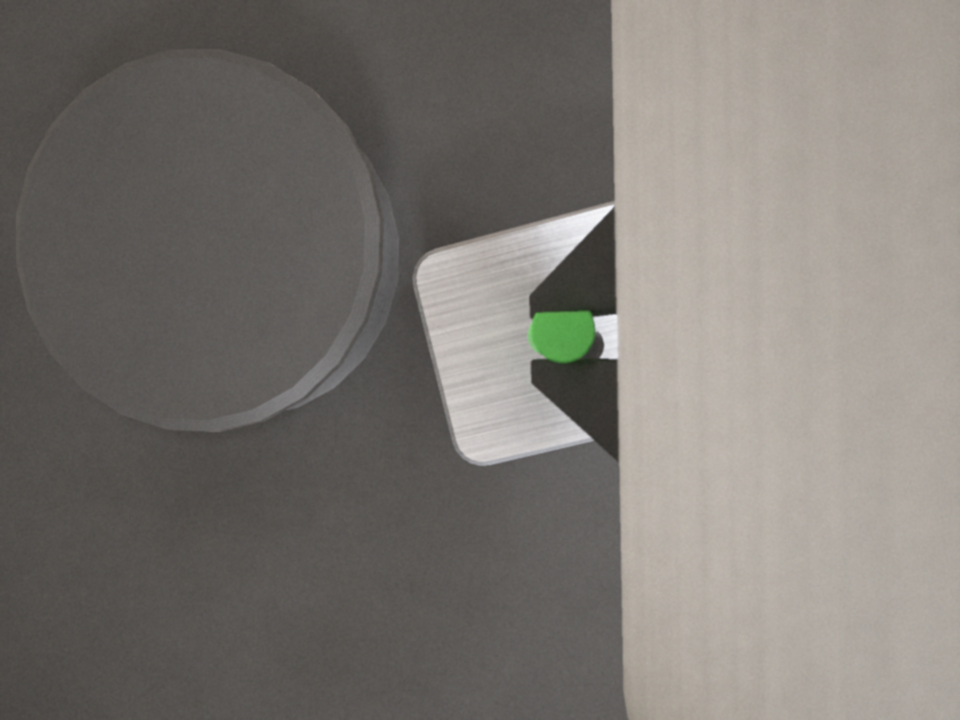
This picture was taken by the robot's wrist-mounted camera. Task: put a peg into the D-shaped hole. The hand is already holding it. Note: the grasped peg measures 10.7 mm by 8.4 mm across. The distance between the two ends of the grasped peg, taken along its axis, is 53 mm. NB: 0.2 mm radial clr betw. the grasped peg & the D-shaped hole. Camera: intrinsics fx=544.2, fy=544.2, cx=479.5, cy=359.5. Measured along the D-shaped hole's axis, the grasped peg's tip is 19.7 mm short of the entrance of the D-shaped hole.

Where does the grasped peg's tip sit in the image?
(547, 335)
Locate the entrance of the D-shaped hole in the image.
(585, 345)
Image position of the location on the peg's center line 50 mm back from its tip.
(562, 330)
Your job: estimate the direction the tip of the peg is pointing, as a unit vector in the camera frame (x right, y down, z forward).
[0.08, -0.03, 1.00]
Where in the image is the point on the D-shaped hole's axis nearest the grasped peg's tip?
(594, 345)
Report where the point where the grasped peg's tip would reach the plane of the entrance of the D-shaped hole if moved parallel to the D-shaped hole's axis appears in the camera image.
(544, 336)
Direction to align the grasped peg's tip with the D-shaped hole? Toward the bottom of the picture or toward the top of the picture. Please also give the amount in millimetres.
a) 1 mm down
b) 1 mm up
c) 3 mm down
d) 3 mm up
c
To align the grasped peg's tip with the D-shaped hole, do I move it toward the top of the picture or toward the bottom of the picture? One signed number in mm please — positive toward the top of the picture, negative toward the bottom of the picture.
-3
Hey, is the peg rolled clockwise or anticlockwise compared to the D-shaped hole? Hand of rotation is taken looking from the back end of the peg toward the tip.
Clockwise
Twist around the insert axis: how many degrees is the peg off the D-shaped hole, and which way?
13°, clockwise
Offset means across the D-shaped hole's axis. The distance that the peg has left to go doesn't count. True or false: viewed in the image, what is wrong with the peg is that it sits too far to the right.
False
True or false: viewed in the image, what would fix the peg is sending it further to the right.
True
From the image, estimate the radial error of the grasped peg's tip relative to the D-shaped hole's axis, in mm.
12 mm
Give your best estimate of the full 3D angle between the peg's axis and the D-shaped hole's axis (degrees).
0 degrees
